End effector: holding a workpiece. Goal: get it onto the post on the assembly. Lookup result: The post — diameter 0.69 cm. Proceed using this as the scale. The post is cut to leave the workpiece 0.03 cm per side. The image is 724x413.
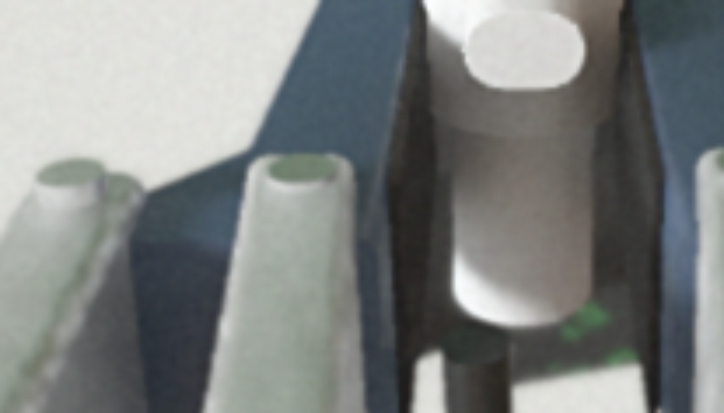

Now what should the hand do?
Tilt the workpiece's tail end 2° left, pivoting on its leading end. Move the workpiece 4.8 mm left and 1.4 mm towards the camera. Then slide it straight on.
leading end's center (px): (522, 290)
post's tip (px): (475, 344)
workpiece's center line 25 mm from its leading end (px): (523, 47)
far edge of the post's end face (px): (474, 323)
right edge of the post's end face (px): (511, 342)
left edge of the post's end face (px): (439, 346)
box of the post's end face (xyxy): [439, 323, 511, 366]
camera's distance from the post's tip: 15.8 cm
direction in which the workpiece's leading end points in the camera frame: [0.00, 0.92, 0.39]
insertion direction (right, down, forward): [0.04, 0.91, 0.42]
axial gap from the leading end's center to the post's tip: 4.9 mm
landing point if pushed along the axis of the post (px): (524, 333)
